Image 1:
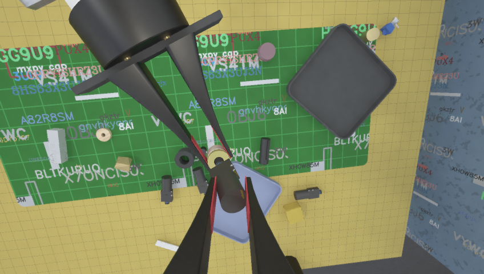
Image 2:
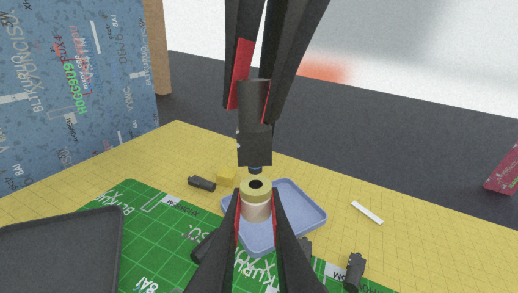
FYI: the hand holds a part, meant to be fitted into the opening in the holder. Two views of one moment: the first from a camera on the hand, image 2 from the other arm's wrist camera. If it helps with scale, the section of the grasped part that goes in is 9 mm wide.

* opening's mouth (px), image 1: (219, 161)
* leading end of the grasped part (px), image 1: (220, 165)
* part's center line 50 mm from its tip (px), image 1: (232, 196)
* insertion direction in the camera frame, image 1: [-0.20, -0.20, 0.96]
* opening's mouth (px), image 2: (255, 184)
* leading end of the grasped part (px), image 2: (255, 171)
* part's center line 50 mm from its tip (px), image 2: (253, 90)
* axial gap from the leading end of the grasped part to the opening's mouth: 10 mm
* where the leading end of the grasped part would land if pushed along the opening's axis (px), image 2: (255, 184)
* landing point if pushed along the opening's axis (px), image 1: (219, 161)

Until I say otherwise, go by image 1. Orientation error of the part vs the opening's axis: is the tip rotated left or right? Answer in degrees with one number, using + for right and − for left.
-2.3

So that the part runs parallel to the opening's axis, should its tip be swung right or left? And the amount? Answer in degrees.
right, 2.3°

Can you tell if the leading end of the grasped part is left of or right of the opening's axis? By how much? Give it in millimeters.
0 mm

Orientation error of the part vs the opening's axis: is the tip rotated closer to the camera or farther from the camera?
closer

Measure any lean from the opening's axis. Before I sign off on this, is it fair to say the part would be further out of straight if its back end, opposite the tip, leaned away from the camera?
Yes
